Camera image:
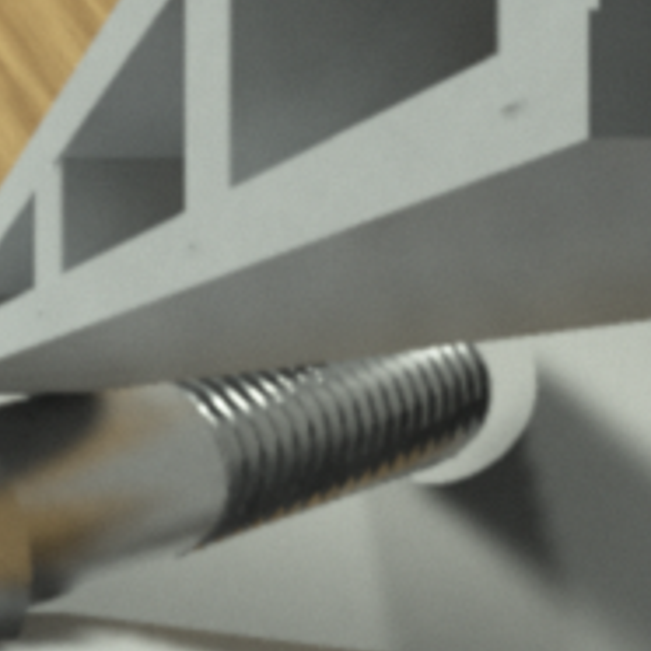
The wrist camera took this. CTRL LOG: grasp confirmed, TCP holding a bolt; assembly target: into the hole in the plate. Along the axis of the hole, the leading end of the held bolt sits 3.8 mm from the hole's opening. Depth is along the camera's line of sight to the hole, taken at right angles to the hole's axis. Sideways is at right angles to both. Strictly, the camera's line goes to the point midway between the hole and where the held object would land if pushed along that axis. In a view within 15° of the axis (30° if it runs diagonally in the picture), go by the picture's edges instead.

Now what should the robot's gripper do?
Swing the bolt's tail end 16° up in the image and 15° farther from the camera, pivoting on its tip. Move the bolt 0.9 mm closer to the camera. Then push it straight in.
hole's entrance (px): (437, 397)
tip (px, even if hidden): (402, 390)
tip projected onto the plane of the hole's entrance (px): (426, 398)
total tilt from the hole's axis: 21°
